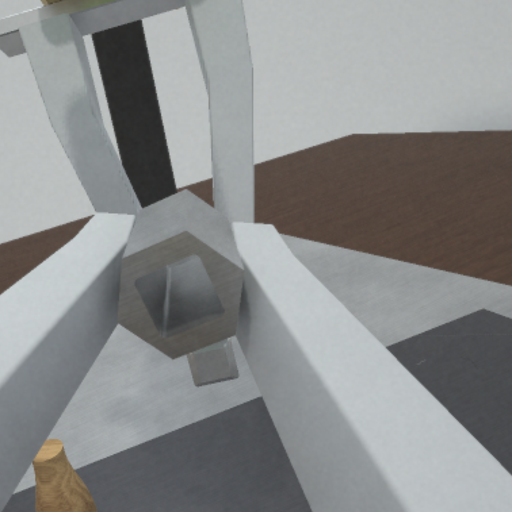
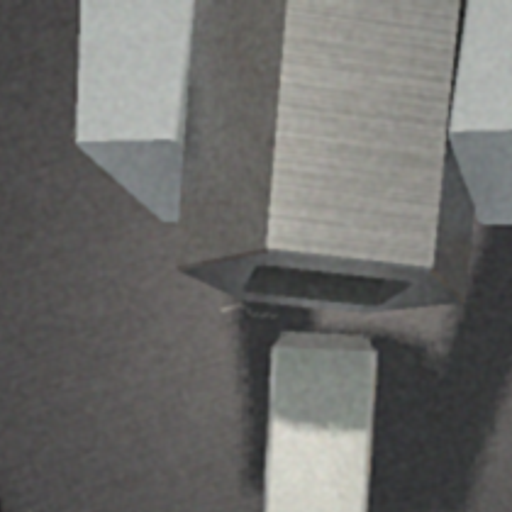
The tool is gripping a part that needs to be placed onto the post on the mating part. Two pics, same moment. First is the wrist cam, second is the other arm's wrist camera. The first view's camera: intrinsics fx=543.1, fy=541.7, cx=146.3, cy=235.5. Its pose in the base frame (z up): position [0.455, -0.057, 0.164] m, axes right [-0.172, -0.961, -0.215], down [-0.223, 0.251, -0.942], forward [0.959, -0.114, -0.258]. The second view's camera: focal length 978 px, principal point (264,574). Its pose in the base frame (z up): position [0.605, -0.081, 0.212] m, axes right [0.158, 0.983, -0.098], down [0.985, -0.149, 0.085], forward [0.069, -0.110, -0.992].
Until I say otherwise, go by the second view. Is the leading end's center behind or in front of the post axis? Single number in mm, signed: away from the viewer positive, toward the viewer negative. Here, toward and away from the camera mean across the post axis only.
-36.9
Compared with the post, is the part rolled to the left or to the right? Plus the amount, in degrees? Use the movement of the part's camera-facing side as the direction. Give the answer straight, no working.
right, 10°
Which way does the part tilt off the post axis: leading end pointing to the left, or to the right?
left
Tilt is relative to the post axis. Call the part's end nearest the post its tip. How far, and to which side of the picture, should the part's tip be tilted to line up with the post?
2° to the right
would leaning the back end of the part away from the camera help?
no
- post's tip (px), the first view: (212,365)
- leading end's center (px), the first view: (181,237)
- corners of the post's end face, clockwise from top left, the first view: (189,352), (227,343), (235,378), (198,386)
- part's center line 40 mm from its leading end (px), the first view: (179,295)
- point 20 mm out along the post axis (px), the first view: (218,403)
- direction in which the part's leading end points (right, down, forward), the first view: [0.07, -0.27, 0.96]
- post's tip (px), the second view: (325,337)
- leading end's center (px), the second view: (322,287)
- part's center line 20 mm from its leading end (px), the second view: (344,45)
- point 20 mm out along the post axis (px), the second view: (335,168)
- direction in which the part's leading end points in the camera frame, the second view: [-0.09, 0.99, 0.11]
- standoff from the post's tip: 0.7 mm
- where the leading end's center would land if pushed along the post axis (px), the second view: (322,296)
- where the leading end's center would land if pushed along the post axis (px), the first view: (181,237)
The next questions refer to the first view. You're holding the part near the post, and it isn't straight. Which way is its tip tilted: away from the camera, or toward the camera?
toward
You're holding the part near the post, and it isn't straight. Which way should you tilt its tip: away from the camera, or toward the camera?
away
